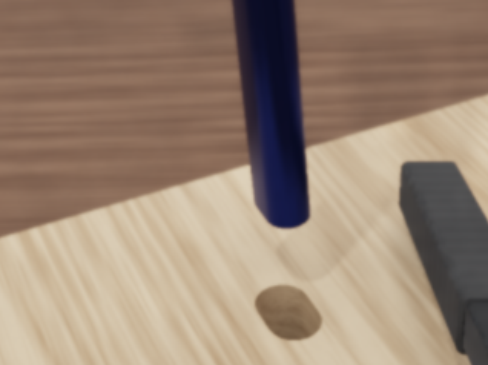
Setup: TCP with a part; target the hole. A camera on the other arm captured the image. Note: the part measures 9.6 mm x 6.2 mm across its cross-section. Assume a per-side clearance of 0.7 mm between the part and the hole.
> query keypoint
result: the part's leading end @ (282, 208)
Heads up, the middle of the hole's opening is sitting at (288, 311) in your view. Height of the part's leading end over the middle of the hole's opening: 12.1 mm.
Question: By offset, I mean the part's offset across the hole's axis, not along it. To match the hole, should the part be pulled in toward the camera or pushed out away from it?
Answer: Pulled in
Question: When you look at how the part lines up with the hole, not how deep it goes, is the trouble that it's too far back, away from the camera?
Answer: Yes
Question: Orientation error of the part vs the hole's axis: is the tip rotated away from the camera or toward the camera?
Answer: away
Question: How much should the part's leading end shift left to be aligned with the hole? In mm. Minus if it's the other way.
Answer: -0.5
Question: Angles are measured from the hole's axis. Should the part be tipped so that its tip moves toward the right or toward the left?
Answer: Its tip should move toward the left.
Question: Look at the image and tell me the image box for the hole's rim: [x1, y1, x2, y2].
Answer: [254, 284, 321, 340]
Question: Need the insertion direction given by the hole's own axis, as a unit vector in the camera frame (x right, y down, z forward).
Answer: [0.05, 0.87, 0.50]
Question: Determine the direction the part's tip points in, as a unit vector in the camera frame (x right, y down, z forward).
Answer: [0.11, 0.85, 0.52]
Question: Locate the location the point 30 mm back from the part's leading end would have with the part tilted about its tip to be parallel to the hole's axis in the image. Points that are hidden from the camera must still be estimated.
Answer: (278, 11)
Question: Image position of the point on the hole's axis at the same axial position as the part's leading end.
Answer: (286, 242)
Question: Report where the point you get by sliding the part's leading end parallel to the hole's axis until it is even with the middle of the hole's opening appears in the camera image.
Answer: (283, 276)
